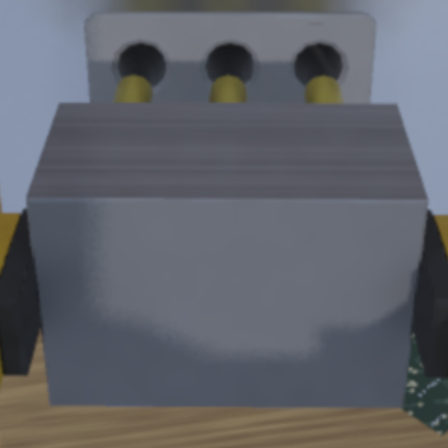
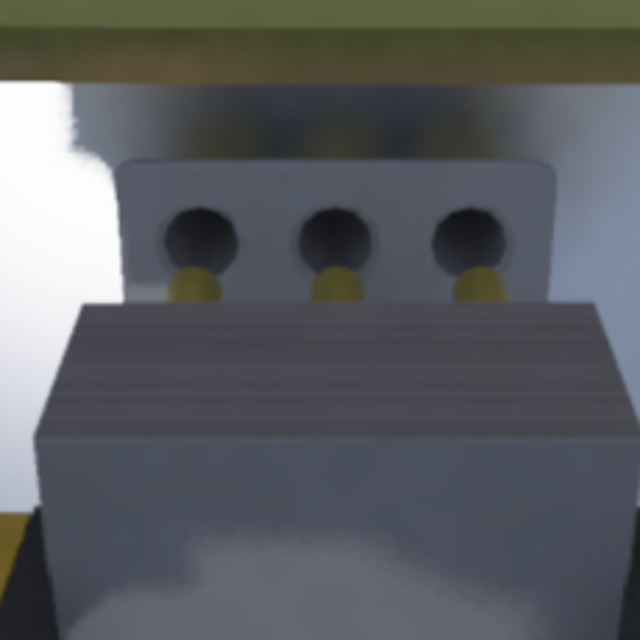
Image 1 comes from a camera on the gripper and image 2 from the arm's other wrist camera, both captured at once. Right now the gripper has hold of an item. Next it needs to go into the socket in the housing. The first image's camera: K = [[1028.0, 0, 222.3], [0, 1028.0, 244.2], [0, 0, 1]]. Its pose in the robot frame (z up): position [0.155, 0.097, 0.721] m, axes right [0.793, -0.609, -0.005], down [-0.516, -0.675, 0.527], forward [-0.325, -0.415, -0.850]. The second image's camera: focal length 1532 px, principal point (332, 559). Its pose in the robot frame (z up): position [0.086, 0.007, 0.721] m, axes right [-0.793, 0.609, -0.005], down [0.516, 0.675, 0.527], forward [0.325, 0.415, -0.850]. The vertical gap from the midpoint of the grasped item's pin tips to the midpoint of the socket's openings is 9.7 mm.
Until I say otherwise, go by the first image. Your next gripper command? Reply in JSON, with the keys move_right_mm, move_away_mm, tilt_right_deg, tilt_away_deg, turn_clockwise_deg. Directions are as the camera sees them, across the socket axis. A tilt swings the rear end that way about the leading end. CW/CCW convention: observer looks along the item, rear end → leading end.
{"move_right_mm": 0.2, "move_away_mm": 0.6, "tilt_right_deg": 0, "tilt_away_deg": 0, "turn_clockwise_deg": 0}

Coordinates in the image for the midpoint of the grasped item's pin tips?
(228, 135)

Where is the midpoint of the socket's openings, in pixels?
(229, 109)

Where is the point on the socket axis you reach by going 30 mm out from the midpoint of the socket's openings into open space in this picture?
(230, 218)

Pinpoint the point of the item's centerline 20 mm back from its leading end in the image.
(227, 212)

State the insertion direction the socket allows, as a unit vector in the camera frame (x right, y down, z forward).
[0.00, -0.53, 0.85]

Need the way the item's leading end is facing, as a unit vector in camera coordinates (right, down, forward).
[0.01, -0.53, 0.85]

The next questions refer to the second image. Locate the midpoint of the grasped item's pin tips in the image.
(337, 358)

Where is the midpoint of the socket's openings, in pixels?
(335, 309)

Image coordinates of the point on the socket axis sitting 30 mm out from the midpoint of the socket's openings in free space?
(333, 464)

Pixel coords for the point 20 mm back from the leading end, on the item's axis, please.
(337, 469)

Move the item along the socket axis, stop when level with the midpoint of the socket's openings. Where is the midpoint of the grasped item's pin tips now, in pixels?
(337, 315)

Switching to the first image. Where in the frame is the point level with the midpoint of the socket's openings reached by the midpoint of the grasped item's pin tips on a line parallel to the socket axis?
(228, 105)
